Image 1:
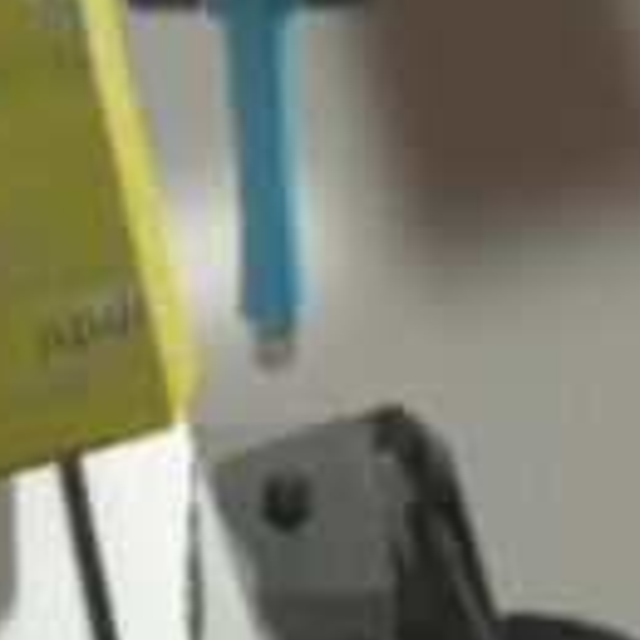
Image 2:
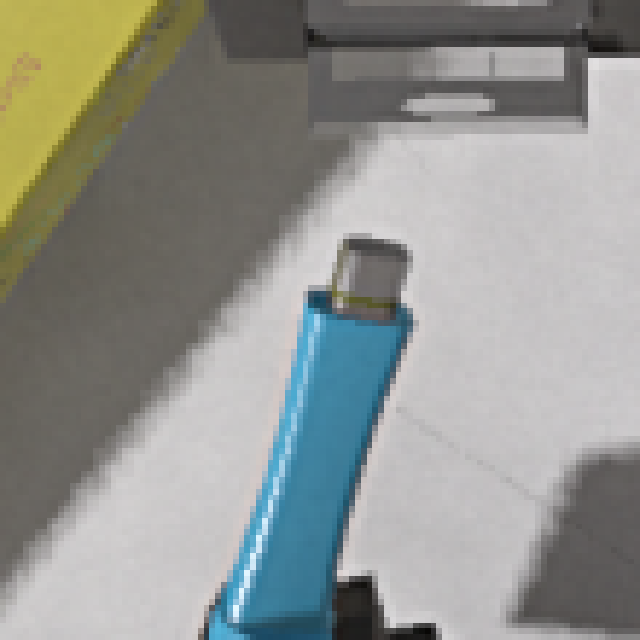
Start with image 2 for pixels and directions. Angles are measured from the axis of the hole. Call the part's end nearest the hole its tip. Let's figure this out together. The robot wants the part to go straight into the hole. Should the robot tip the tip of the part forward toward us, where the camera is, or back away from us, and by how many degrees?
Back away from us, 2.1 degrees.
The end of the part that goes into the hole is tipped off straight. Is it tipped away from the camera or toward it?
toward
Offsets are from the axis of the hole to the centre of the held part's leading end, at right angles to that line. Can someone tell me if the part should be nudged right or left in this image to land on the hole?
It should be nudged right.
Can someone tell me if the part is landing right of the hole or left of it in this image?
It's landing left of it.
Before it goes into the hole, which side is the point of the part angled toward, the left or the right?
It's angled toward the right.
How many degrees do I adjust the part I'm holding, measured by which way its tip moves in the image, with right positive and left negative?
-16.0°
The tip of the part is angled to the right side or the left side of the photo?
It is angled to the right side.
